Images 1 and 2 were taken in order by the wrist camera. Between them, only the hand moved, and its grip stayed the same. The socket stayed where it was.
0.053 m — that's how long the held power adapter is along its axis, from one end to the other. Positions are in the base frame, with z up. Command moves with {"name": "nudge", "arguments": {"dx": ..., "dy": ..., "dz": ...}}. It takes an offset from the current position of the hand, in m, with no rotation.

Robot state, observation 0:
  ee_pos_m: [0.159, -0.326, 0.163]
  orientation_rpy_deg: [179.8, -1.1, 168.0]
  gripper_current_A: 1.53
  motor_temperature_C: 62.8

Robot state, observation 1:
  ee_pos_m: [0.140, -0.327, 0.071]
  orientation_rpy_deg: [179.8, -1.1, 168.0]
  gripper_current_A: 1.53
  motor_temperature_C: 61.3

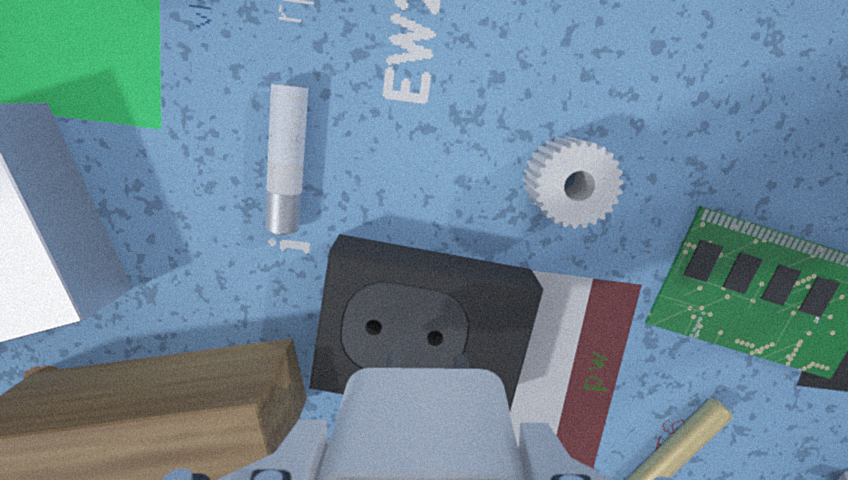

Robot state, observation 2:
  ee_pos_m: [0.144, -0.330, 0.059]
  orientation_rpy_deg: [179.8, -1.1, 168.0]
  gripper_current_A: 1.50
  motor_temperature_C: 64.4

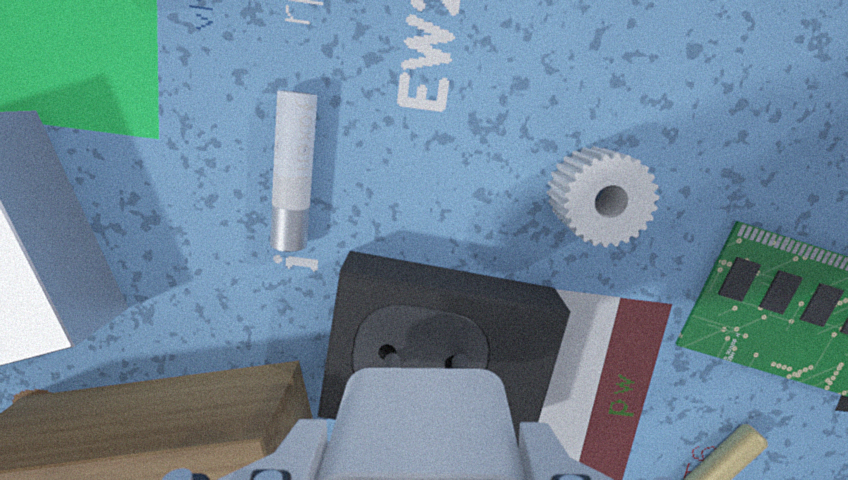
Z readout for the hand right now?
0.059
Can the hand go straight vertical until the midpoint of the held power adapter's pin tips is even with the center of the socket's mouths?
{"name": "nudge", "arguments": {"dx": 0.000, "dy": 0.000, "dz": 0.000}}
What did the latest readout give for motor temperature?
64.4 C
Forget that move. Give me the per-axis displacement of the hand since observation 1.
[0.004, -0.003, -0.012]
